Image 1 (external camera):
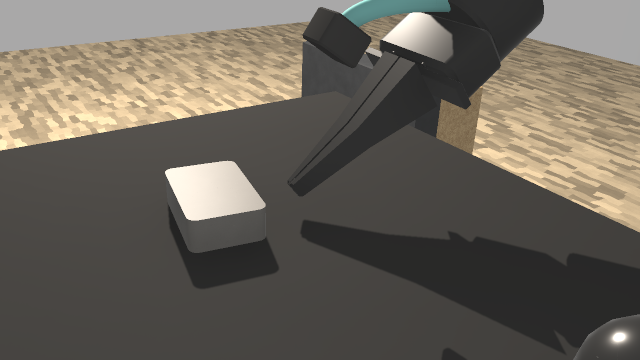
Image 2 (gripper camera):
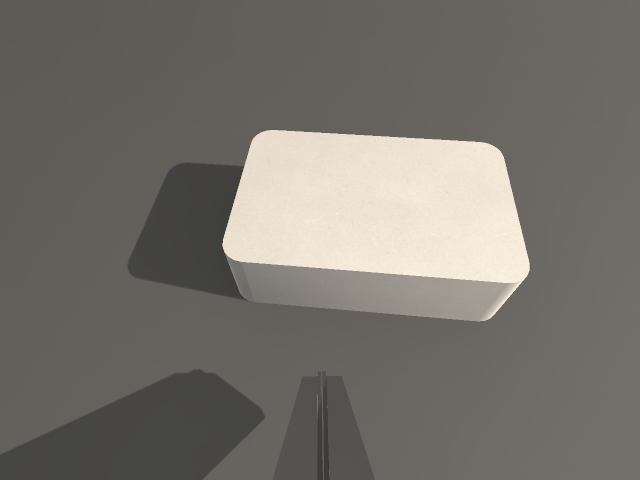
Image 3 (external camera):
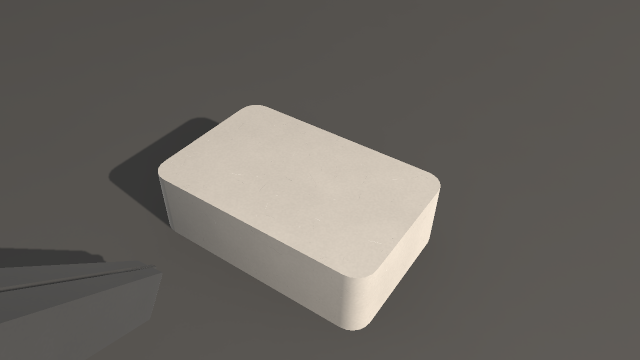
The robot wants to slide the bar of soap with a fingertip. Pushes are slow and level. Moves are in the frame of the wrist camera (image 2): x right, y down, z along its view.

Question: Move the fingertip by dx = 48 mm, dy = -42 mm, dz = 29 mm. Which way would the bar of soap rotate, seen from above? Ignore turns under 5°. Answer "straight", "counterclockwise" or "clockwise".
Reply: counterclockwise

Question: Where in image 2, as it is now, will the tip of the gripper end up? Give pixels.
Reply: (481, 218)

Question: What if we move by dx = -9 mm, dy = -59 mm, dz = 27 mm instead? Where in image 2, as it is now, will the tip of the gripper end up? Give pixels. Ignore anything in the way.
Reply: (290, 158)

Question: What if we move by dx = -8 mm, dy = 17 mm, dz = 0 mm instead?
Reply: (286, 472)

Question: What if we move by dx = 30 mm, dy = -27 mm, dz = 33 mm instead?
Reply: (418, 265)

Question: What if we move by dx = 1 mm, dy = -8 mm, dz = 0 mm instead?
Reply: (327, 362)

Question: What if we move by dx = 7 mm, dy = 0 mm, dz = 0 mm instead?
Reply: (355, 395)

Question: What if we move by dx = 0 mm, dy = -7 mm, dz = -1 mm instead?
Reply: (322, 366)
